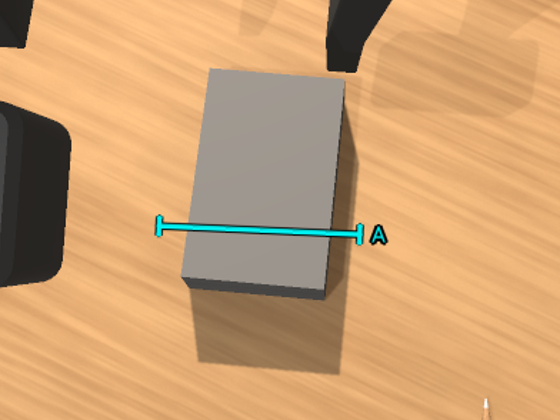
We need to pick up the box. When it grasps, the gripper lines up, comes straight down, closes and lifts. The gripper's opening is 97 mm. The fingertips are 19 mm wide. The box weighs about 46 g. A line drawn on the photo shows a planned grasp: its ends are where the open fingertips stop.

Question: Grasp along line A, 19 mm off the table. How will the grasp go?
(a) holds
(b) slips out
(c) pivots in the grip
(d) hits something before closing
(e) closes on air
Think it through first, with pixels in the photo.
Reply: Open fingertips: (159, 225) and (359, 234)
Way in: clear.
The fingers overlap it by 6 mm from their tips.
Width at the pads: 68 mm
Once gripped, the pads press on it head-on.
Weight: about 46 g
Center of mass: (266, 183), 26 mm horizontally from the middle of where it's gripped
The pads can hold that.
Answer: a
